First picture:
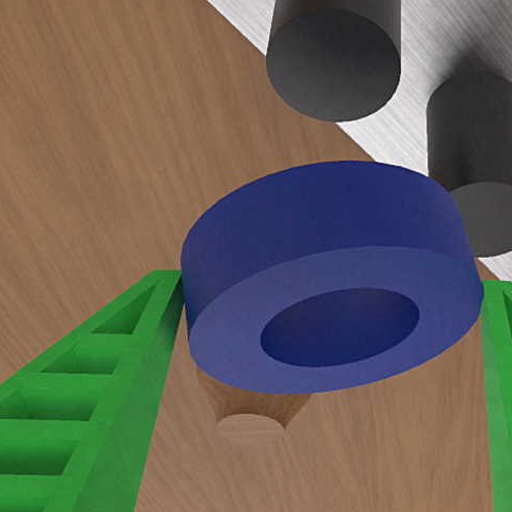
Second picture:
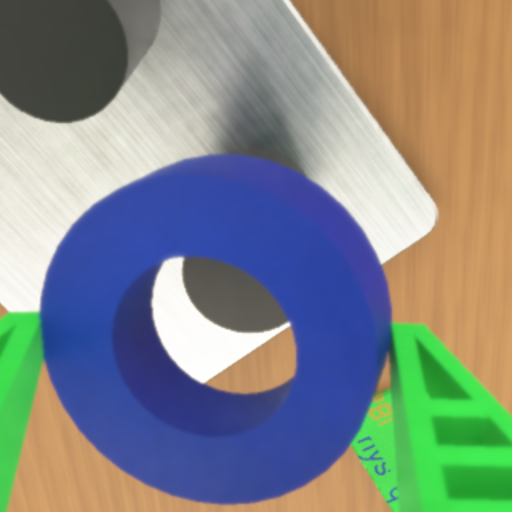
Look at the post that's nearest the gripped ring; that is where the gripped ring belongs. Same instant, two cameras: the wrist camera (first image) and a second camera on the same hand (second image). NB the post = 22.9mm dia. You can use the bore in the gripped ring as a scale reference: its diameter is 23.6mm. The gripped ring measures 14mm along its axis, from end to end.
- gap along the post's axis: 33 mm
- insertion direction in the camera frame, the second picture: [0.00, -0.50, 0.86]
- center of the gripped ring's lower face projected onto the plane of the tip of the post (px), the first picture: (335, 114)
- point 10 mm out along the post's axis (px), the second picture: (244, 301)
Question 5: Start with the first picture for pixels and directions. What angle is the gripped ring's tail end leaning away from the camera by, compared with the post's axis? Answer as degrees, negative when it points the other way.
7
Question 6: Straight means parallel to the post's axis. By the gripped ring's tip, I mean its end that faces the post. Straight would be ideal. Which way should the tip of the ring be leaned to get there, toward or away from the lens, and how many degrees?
Away from the lens, 7°
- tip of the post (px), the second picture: (248, 275)
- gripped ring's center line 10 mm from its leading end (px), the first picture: (336, 306)
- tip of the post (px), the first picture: (333, 69)
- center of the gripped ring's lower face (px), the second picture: (234, 313)
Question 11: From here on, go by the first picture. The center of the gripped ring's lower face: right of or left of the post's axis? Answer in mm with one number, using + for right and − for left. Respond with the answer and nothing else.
1
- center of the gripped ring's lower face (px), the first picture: (325, 251)
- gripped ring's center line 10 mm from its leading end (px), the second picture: (212, 338)
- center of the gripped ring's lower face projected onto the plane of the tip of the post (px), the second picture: (248, 223)
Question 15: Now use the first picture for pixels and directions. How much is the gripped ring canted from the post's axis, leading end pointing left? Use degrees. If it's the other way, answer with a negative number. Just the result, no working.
13
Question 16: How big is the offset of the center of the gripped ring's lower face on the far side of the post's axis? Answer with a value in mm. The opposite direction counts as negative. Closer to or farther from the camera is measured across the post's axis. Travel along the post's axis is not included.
9
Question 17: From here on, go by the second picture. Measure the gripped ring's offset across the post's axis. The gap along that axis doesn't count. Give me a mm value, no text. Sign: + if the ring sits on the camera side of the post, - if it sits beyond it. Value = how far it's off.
9
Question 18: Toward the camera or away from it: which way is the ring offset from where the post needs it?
Toward
